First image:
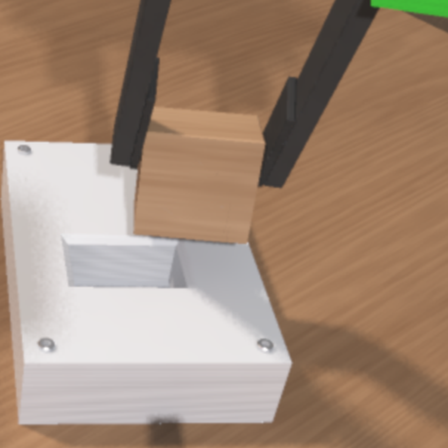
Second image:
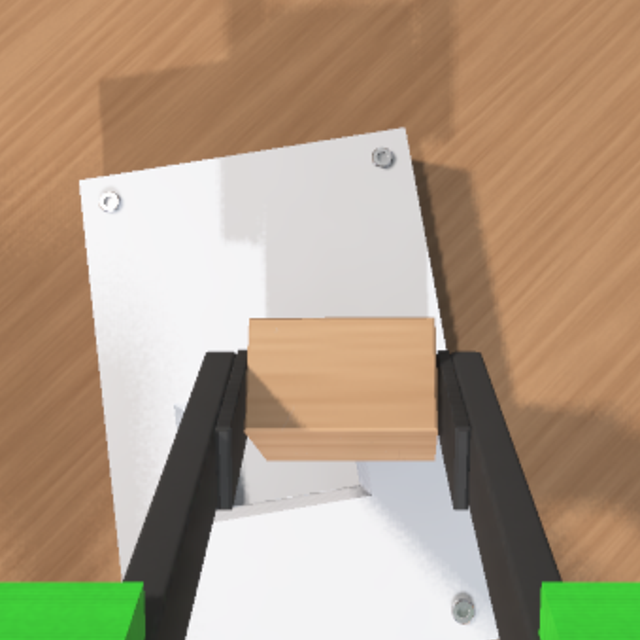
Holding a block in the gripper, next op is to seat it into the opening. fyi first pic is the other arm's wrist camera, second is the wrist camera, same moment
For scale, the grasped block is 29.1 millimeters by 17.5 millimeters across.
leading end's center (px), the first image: [188, 224]
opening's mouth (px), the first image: [127, 260]
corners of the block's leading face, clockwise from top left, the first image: [133, 204], [241, 214], [246, 245], [133, 235]
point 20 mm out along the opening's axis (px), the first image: [138, 198]
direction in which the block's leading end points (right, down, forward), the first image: [-0.07, 0.84, 0.54]
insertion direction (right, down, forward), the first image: [-0.10, 0.74, 0.67]
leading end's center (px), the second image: [351, 410]
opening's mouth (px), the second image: [271, 449]
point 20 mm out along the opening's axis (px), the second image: [261, 447]
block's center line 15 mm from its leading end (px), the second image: [346, 391]
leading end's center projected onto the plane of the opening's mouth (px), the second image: [351, 413]
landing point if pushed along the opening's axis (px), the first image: [182, 252]
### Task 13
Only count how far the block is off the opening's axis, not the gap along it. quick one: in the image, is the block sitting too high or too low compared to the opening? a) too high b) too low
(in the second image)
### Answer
a
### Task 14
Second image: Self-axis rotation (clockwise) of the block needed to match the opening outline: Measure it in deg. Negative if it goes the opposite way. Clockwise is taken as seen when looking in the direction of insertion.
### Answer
-10
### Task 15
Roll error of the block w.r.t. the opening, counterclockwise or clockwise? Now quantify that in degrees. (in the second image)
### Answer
10 deg clockwise
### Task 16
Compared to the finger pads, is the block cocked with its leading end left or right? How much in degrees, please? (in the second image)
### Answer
4 deg right
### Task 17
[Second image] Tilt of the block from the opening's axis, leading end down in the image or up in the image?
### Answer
down
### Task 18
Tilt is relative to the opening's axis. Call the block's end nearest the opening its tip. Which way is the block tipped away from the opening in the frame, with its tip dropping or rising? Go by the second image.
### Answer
dropping
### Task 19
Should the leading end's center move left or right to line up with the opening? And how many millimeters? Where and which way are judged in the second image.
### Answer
14.7 mm left
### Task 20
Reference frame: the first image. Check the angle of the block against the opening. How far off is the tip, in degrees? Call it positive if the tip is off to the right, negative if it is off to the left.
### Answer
+3°
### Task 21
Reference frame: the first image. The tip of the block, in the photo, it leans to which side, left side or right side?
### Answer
right
